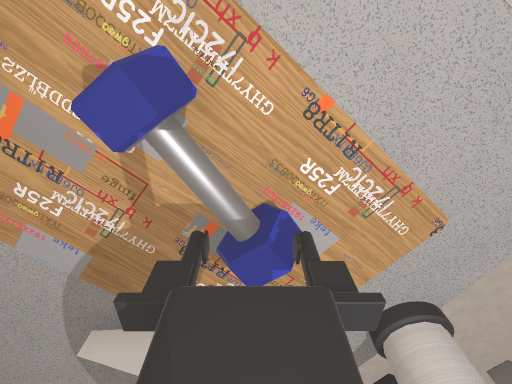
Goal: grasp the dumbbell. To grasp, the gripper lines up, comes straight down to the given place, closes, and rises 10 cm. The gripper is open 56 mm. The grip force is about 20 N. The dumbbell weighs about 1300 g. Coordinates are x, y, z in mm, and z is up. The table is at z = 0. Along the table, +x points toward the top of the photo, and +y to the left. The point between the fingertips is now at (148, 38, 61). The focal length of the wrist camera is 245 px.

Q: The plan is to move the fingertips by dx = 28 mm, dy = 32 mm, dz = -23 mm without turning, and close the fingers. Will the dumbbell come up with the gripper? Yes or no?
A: No
